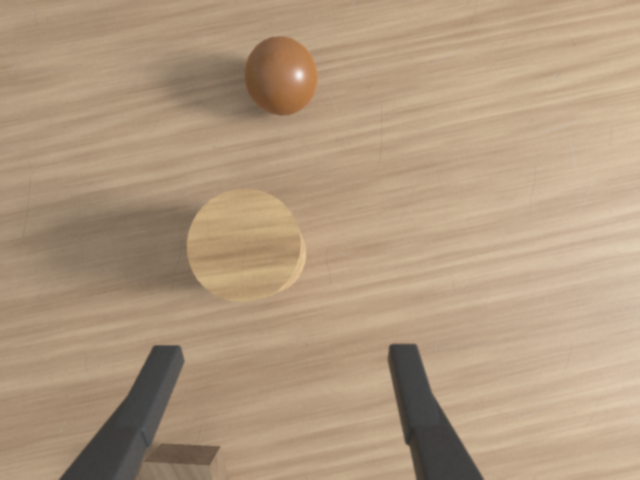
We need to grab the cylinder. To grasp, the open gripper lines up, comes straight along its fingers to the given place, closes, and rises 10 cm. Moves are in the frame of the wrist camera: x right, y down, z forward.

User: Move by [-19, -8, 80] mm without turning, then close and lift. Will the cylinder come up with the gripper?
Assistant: No
